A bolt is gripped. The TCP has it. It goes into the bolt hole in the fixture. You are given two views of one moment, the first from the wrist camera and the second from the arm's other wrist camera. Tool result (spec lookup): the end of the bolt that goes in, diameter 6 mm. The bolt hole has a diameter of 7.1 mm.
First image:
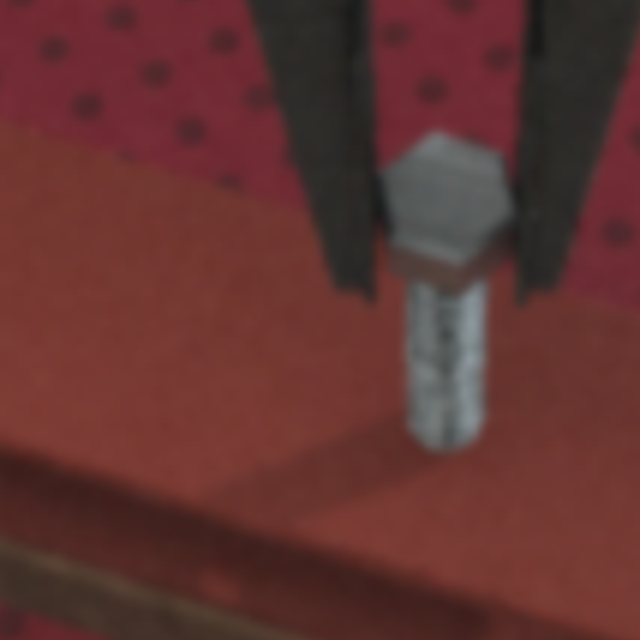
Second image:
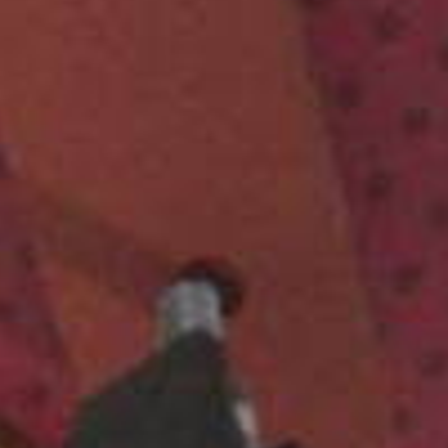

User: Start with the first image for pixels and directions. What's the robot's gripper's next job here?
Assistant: Move the bolt 2.3 mm away from the viewer. Then guide it straight in.
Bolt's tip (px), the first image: (445, 420)
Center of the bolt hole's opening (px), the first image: (445, 405)
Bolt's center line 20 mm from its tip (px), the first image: (446, 288)
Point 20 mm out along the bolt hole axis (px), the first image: (446, 272)
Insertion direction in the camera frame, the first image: [0.02, 0.31, 0.95]
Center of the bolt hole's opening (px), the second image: (208, 290)
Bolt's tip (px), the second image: (188, 308)
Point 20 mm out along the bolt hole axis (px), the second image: (215, 370)
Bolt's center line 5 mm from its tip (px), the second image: (189, 327)
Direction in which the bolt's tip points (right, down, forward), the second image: [0.10, -0.38, 0.92]
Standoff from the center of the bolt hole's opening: 1.5 mm
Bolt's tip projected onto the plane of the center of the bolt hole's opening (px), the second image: (188, 303)
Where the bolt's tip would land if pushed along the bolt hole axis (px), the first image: (445, 429)
